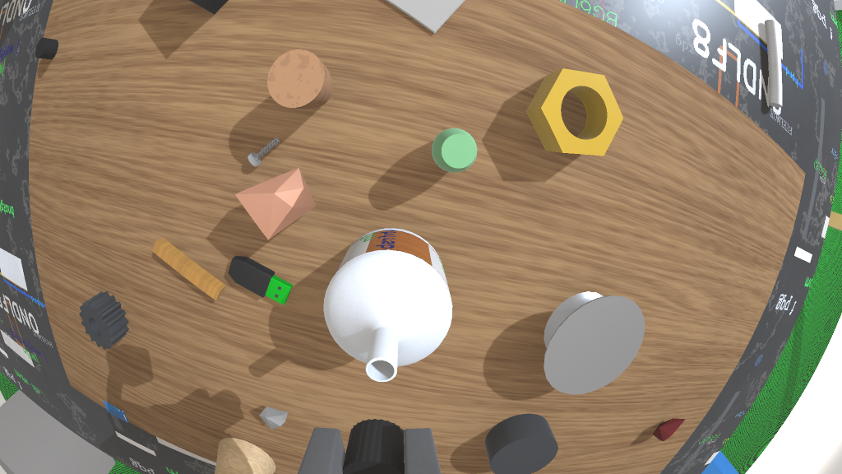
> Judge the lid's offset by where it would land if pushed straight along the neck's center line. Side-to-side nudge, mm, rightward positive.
-1.1 mm
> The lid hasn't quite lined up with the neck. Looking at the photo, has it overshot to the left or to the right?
It has overshot to the right.
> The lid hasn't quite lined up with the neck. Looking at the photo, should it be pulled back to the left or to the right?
It should be pulled back to the left.
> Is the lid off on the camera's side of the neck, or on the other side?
the other side
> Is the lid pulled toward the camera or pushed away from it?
pushed
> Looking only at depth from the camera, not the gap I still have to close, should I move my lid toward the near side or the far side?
Toward the near side.
